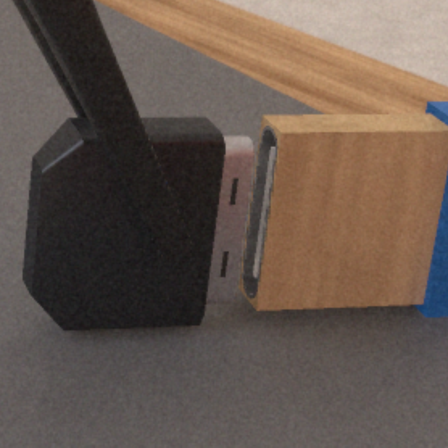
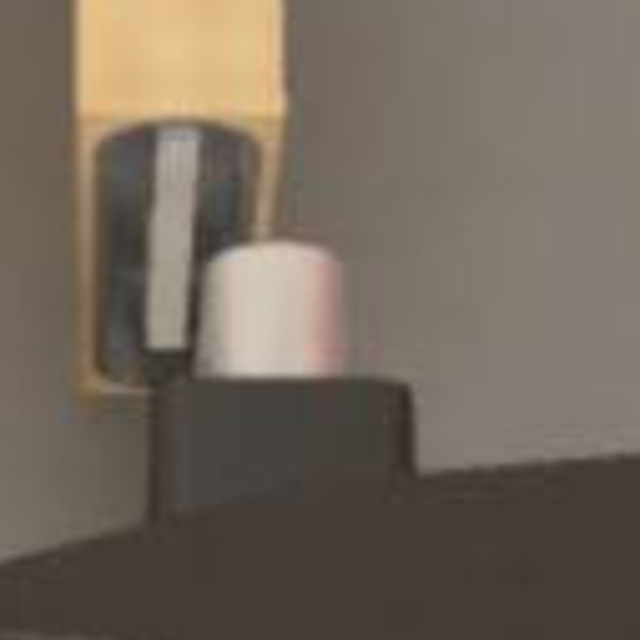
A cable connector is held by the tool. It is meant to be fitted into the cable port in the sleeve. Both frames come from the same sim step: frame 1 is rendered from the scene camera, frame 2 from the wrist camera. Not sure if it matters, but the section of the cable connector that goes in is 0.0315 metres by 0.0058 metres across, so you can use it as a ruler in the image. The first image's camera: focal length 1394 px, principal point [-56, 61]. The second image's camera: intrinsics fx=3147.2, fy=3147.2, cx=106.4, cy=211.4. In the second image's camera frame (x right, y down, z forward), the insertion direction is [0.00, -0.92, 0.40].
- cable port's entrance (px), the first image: [259, 213]
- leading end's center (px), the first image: [239, 220]
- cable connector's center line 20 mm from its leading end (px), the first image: [130, 223]
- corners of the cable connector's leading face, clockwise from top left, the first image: [244, 132], [257, 144], [234, 307], [222, 292]
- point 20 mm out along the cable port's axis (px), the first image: [153, 215]
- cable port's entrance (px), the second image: [171, 267]
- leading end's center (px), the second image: [259, 372]
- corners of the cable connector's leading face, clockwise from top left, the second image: [207, 242], [346, 242], [301, 479], [187, 479]
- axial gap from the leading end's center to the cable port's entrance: 5.4 mm
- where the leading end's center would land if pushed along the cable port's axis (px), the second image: [256, 263]
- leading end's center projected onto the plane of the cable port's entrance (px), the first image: [268, 220]
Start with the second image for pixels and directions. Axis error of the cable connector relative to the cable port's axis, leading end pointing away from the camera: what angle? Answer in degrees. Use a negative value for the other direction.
0
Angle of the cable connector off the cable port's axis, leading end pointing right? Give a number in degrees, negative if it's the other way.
0
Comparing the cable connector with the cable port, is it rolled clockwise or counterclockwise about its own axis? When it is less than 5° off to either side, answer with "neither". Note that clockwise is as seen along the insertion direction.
neither
